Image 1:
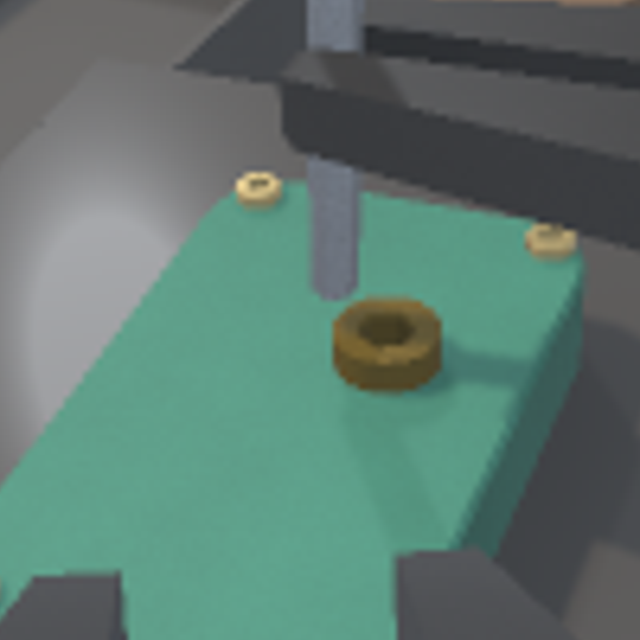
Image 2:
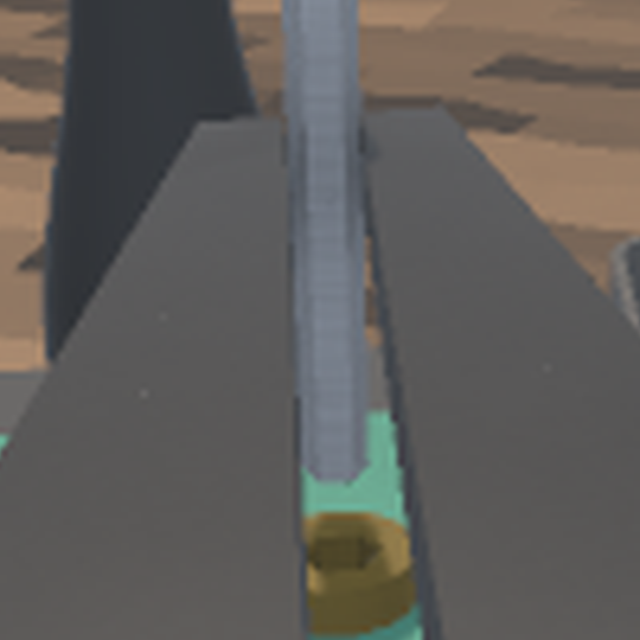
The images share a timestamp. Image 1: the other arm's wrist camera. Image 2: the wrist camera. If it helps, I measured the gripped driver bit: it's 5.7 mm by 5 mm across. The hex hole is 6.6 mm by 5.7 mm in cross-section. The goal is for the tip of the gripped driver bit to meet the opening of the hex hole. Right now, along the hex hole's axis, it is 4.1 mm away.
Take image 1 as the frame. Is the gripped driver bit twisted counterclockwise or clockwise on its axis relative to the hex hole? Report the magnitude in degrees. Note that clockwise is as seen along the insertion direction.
Hard to tell from this view: somewhere between 20° clockwise and 11° counterclockwise. A closer look or another angle would help.

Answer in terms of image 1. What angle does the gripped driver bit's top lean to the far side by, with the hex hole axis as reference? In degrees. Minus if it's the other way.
0

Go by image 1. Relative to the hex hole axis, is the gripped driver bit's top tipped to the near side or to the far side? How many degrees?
0°

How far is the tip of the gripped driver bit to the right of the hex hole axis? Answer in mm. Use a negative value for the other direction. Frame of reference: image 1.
-5.8

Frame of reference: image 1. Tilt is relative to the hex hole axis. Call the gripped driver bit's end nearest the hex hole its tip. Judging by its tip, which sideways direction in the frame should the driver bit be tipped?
Right

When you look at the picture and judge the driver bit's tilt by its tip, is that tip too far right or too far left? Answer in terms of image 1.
The tip is too far left.

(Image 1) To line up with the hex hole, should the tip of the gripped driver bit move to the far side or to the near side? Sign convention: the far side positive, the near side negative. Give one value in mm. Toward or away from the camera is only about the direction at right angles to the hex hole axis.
-2.7
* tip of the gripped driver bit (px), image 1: [334, 288]
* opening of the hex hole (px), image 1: [386, 329]
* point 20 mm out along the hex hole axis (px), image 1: [382, 179]
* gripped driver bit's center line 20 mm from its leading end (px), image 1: [334, 135]
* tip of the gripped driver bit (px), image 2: [335, 470]
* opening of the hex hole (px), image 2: [338, 549]
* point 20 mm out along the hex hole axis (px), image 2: [323, 331]
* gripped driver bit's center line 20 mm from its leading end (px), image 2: [328, 256]
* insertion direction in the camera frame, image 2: [0.05, 0.96, 0.28]
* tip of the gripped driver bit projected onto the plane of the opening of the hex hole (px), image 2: [338, 511]
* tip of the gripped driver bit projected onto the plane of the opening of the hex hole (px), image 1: [336, 317]
